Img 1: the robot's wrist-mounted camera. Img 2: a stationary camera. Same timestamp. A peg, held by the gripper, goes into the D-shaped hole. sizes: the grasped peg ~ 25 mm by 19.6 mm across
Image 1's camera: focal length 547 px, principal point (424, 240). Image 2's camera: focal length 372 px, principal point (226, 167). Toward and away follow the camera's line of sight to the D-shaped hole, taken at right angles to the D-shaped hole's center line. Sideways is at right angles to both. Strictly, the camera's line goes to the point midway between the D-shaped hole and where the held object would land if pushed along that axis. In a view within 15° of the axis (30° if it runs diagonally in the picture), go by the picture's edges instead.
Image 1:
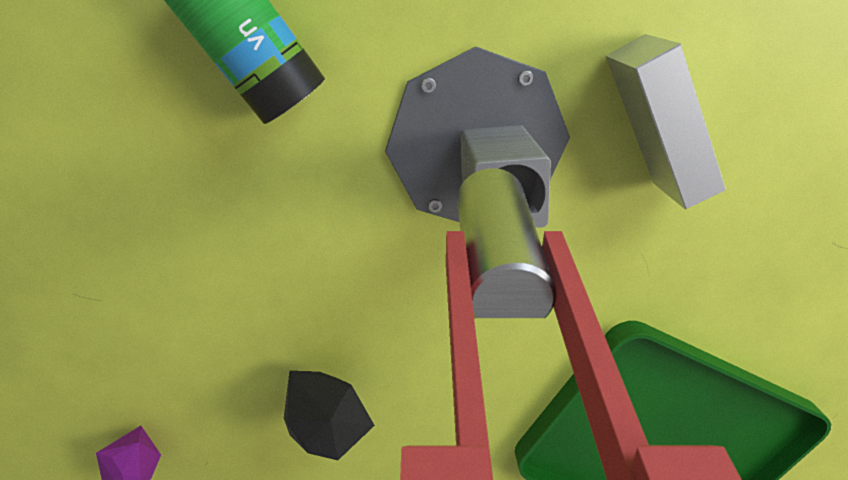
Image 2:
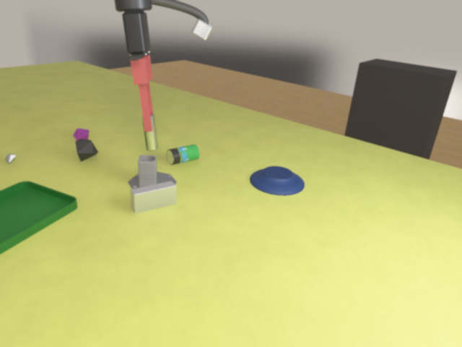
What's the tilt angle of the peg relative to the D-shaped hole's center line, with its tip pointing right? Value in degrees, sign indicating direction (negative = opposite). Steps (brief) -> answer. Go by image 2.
Tip at (151, 148)
30 mm back along its center line: (149, 132)
If it were straight, that would be at (150, 132)
The difference has a component of 1.7 px left
At about 0.58 px/mm, that's 1.7 / 0.58 = 2.9 mm
Its tail end leans asin(2.9 / 30) = 6° that way, so its tip points right
So: 6
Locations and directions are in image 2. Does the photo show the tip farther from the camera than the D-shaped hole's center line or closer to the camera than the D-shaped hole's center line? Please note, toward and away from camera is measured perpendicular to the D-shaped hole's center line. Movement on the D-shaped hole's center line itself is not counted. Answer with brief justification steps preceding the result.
Image 2: tip at (151, 148), D-shaped hole at (147, 158)
Image 1: tip at (490, 197), D-shaped hole at (512, 196)
Let g be the gap along the axis, d the offset away from image 2's camera, and s the offset to the right in image 2
s ≈ 7.5 mm
In image 2 it looks 17.7 mm out along the axis: 0.91 g + 0.41 d = 17.7
In image 1 it looks -7.6 mm across the axis (right is positive): -0.94 d + 0.35 s = -7.6
Solving: g = 14.5 mm, d = 10.9 mm
So: farther
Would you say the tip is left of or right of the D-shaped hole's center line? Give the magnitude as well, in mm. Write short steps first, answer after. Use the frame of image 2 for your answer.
Tip at (151, 148), D-shaped hole at (147, 158)
Gap along the axis ≈ 14.6 mm
Pushed straight in, it lands at (151, 156)
Its miss has a component of 4.3 px right
Scale that way ≈ 0.57 px/mm
Offset = 4.3 / 0.57 = 7.5 mm
So: right, 7.5 mm
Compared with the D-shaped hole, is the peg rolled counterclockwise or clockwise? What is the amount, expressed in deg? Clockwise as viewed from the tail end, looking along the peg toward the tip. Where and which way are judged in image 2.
clockwise, 3°
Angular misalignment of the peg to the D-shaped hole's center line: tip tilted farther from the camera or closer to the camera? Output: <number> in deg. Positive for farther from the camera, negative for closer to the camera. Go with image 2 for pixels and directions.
-4
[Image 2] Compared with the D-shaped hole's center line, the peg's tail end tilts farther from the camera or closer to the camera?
farther
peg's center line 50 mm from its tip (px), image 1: (506, 275)
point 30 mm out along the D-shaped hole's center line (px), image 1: (529, 227)
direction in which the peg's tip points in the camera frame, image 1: [0.00, -0.54, 0.84]
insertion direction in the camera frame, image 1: [-0.05, -0.45, 0.89]
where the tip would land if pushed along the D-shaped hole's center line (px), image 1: (484, 183)
